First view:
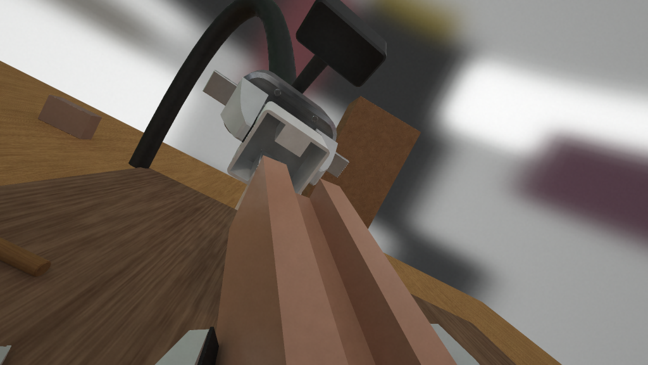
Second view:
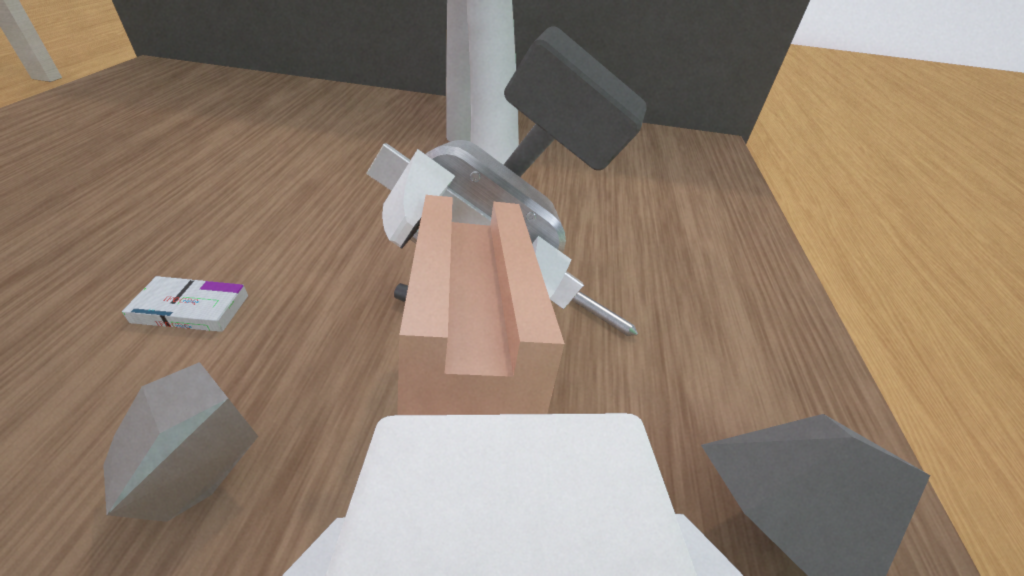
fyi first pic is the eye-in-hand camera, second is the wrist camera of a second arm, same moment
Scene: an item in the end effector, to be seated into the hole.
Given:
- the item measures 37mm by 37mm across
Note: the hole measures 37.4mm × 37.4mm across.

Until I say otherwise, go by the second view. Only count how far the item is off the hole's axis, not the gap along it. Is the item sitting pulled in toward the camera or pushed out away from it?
Pushed out away from the camera, 7 mm.
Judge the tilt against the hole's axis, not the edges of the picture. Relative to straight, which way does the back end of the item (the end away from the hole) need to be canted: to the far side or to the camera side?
Far side
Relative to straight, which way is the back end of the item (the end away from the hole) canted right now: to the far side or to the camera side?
Camera side
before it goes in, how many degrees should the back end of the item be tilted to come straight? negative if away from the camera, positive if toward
-2°
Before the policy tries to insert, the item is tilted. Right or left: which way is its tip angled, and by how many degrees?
Right, 5 degrees
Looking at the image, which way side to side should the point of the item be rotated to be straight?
Left
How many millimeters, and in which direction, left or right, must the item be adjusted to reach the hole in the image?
8 mm, right
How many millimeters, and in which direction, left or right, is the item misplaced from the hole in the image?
8 mm, left
